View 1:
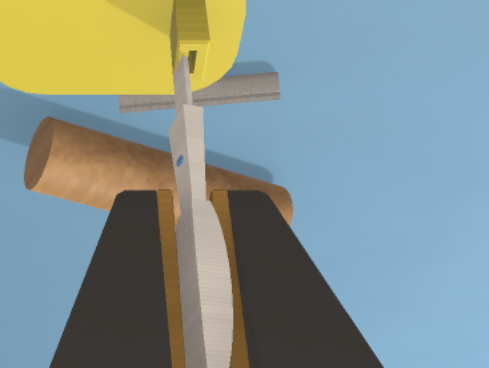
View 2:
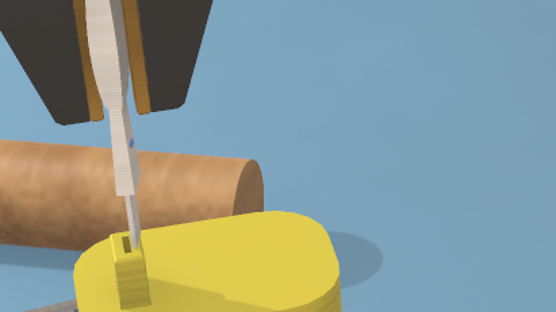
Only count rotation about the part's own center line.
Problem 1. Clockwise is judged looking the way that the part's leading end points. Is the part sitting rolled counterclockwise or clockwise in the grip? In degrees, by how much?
clockwise, 15°

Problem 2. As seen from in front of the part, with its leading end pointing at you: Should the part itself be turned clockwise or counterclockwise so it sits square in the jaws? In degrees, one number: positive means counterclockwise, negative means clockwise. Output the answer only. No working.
-15

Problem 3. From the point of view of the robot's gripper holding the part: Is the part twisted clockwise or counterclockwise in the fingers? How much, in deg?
clockwise, 15°

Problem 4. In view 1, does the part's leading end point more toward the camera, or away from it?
away
